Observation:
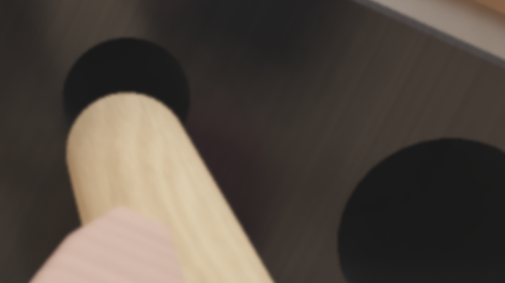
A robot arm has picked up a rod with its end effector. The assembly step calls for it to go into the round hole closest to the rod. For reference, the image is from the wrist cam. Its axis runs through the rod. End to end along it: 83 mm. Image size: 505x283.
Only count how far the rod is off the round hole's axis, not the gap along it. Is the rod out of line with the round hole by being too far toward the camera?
No
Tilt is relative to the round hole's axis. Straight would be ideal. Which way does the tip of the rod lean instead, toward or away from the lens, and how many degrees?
Away from the lens, 6.8°
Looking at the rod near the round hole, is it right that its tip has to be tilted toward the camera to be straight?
Yes
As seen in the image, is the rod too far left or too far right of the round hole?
Too far left
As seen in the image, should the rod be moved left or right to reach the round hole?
Right
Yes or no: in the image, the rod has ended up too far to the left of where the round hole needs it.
Yes
